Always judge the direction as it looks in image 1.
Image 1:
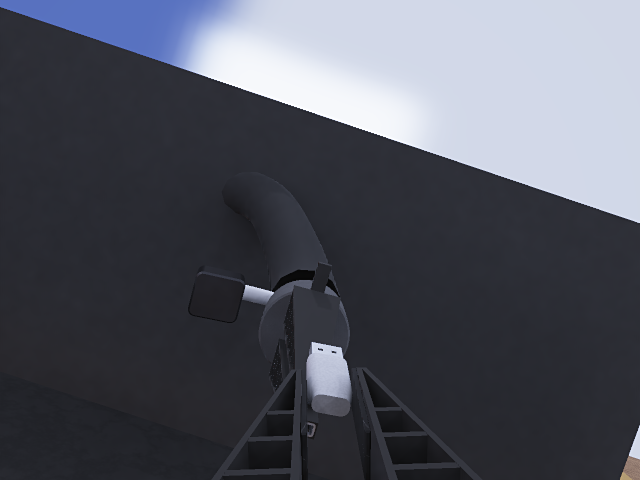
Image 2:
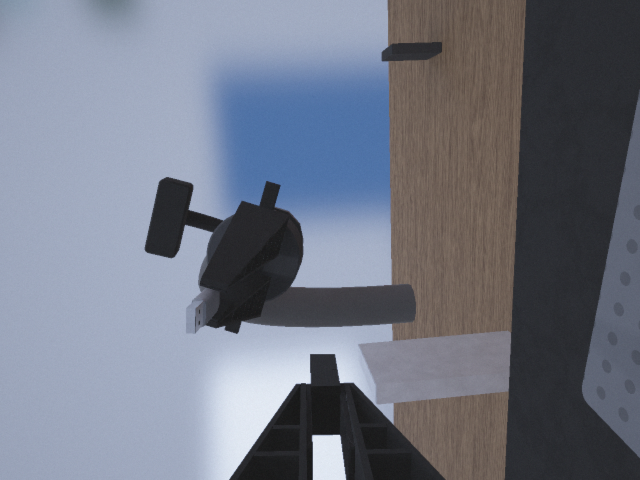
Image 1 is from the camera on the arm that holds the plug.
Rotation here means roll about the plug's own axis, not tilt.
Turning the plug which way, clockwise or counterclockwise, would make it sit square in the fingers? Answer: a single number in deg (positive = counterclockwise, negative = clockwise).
13

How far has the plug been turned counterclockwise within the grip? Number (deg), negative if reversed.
-13

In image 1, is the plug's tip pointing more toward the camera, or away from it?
Away
